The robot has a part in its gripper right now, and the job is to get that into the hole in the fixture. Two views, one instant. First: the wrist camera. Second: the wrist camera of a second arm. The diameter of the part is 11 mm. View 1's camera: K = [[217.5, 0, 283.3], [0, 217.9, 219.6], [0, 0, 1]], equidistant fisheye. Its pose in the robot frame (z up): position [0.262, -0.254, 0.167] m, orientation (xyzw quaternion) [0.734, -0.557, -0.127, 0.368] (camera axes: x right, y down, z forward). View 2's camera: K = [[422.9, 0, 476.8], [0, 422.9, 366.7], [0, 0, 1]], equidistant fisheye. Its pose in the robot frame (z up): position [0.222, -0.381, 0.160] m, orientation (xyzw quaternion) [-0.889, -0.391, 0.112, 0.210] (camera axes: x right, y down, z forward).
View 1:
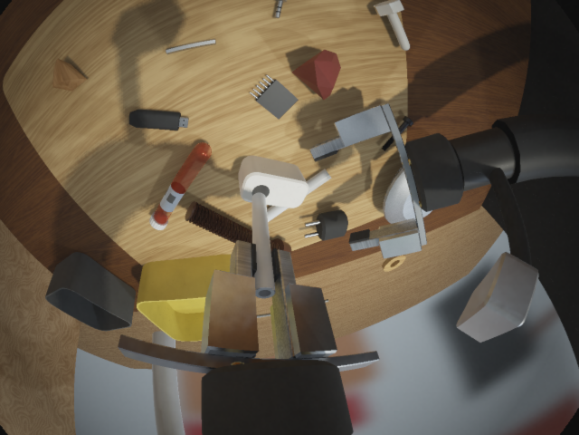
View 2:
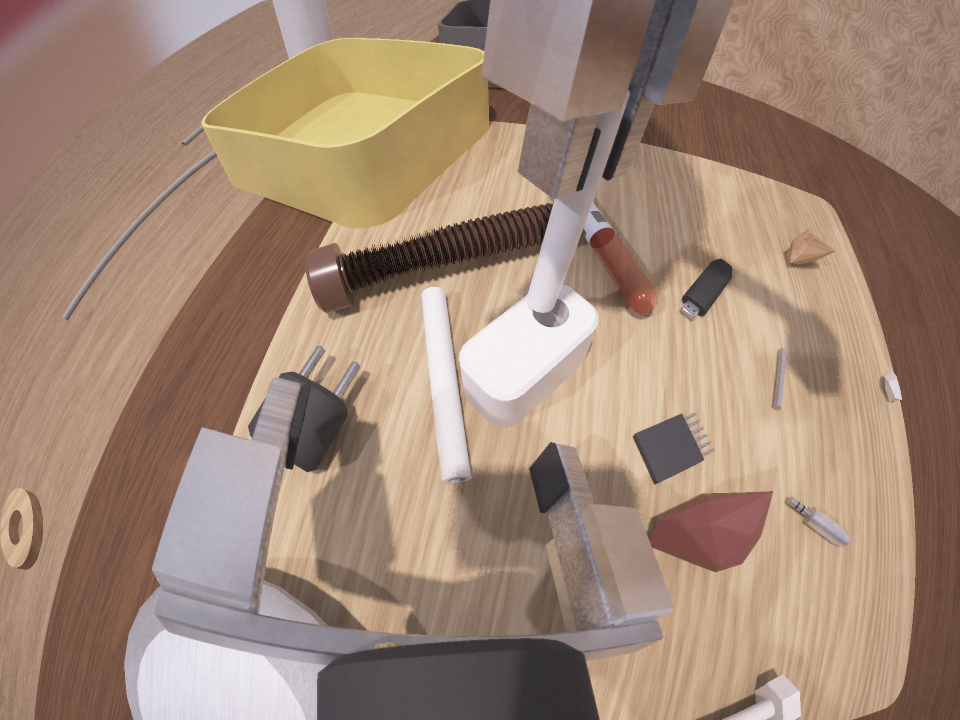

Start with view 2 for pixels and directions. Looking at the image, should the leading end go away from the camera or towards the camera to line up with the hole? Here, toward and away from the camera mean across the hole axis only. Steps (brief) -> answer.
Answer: View 2: leading end at (540, 301), hole at (550, 311)
View 1: leading end at (258, 198), hole at (260, 192)
Let g be the gap along the axis, d the offset away from view 2's camera, and s the offset to the right in view 2
s ≈ -4.4 mm
In view 2 it looks 3.1 mm out along the axis: 0.58 g + 0.81 d + 0.02 s = 3.1
In view 1 it looks -2.7 mm across the axis (right is positive): -0.99 d - 0.12 s = -2.7
Solving: g = 0.9 mm, d = 3.3 mm
Answer: Towards
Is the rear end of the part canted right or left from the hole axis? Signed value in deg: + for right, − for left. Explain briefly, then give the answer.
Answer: Leading end at (540, 301)
50 mm back along its center line: (575, 195)
If it were straight, that would be at (555, 199)
The difference has a component of 19.3 px right
At about 3.45 px/mm, that's 19.3 / 3.45 = 5.6 mm
Its rear end leans asin(5.6 / 50) = 6° that way, so its leading end points left
Answer: +6
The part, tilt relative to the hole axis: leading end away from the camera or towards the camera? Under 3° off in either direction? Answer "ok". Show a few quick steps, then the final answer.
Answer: If it were straight, the part would be seen about 37° from end-on
It's seen about 42° from end-on
Its rear end leans 42 - 37 = 5° away from the camera, so its leading end points towards the camera
Answer: Towards
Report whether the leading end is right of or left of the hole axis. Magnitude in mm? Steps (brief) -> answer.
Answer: Leading end at (540, 301), hole at (550, 311)
Gap along the axis ≈ 0.9 mm
Pushed straight in, it lands at (540, 302)
Its miss has a component of 11.7 px left
Scale that way ≈ 2.64 px/mm
Offset = 11.7 / 2.64 = 4.4 mm
Answer: Left, 4.4 mm
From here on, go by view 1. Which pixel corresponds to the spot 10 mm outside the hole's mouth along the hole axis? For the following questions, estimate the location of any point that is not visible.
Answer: (262, 200)
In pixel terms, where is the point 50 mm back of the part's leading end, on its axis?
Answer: (261, 243)
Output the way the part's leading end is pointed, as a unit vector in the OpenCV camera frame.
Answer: [-0.12, -0.63, 0.77]
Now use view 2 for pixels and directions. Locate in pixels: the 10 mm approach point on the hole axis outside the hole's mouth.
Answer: (553, 295)
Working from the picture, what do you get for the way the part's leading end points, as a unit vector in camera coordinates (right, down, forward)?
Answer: [-0.09, 0.51, 0.86]
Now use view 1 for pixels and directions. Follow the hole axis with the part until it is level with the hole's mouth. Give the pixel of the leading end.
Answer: (258, 197)
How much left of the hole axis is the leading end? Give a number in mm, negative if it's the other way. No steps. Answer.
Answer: +2.7
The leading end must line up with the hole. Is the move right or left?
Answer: Right
